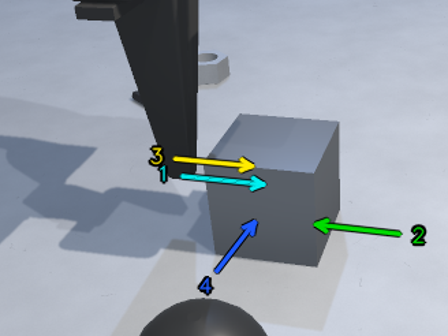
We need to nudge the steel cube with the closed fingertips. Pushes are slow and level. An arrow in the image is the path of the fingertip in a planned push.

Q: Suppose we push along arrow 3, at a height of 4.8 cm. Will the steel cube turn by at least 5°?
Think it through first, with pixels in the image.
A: The push goes from [175, 158] to [252, 166].
In the image, it goes mostly right.
The center of mass is at [277, 187]. Projected to the push's height, it's at [274, 155].
The push's line passes below the center of mass.
Pushing right, below the center of mass, turns it counterclockwise.
Answer: Yes
